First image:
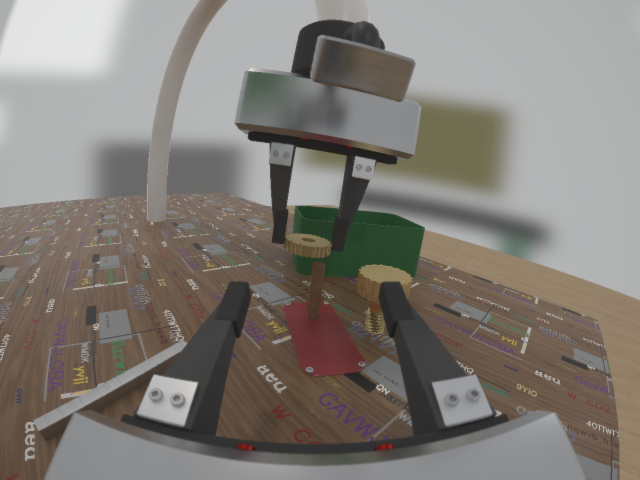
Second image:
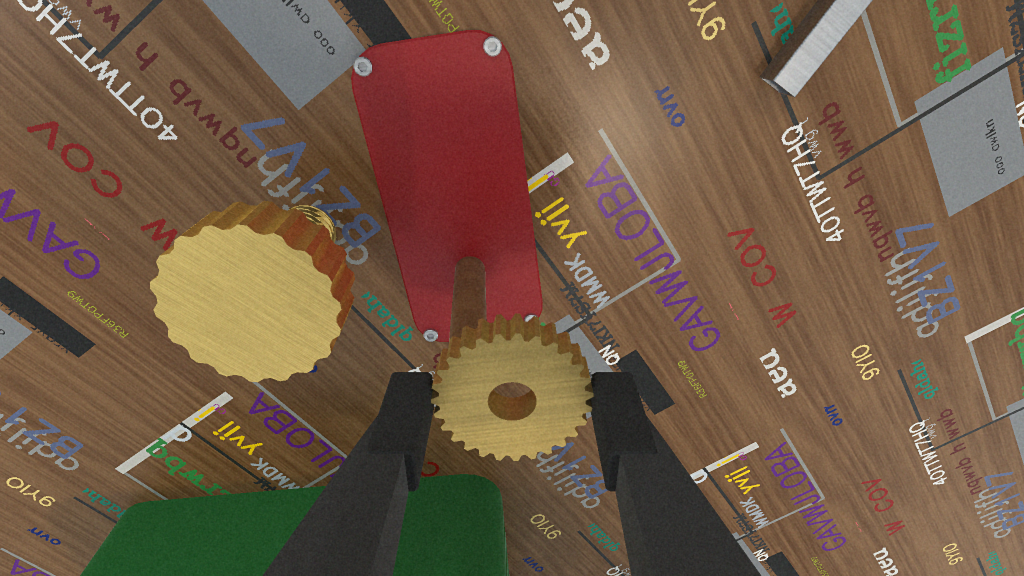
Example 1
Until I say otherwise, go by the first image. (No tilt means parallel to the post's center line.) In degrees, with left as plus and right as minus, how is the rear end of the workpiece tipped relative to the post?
-3°
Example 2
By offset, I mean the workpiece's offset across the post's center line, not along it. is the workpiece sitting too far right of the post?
no
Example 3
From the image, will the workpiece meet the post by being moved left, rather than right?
No
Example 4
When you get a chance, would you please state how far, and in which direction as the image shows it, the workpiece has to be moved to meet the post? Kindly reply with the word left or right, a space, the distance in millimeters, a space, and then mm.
right 12 mm
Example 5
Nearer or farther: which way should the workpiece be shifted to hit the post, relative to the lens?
Farther
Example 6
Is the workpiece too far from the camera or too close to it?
Too close to the camera, by 1 mm.
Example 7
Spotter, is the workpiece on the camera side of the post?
Yes
